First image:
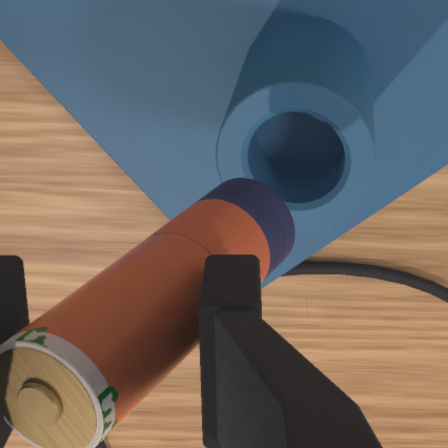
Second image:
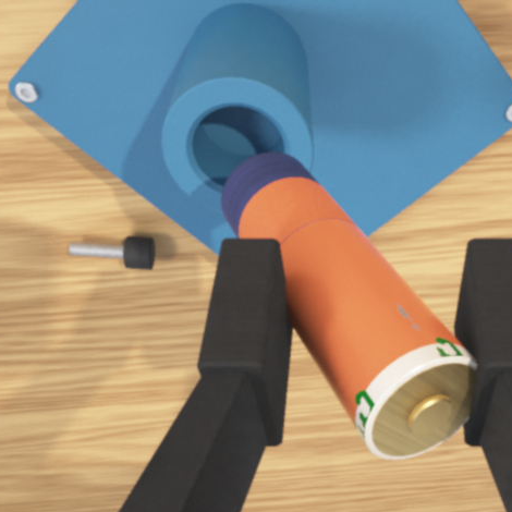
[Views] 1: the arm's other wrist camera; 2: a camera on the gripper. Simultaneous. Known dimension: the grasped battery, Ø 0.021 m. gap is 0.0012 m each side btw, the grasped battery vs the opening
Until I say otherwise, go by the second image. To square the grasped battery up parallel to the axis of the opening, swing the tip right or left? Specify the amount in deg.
20.9° right
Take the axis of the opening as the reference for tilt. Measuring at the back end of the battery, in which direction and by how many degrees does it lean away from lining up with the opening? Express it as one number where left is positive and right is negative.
-20.9°
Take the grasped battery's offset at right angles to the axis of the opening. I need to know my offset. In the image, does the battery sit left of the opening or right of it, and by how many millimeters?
Right of it, 7.3 mm
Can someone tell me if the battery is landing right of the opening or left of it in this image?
It's landing right of it.
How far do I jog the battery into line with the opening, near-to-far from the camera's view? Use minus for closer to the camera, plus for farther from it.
+4.7 mm
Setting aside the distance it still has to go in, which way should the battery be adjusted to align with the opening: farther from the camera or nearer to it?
Farther
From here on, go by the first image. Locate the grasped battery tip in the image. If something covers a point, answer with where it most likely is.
[251, 223]
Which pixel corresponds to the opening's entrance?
[296, 161]
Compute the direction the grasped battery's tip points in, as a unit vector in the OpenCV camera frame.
[0.34, -0.47, 0.82]
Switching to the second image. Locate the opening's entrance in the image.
[238, 152]
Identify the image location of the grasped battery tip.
[266, 195]
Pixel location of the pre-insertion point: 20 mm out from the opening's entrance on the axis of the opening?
[234, 192]
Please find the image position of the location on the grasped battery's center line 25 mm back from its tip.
[311, 254]
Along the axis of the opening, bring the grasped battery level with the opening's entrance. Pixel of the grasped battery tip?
[269, 139]
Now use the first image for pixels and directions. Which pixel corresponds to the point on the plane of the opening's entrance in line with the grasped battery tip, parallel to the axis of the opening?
[262, 171]
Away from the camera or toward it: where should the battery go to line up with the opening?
Toward it
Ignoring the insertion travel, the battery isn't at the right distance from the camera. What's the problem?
It's too far from the camera.
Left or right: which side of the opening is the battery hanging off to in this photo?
left
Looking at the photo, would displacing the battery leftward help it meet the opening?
No
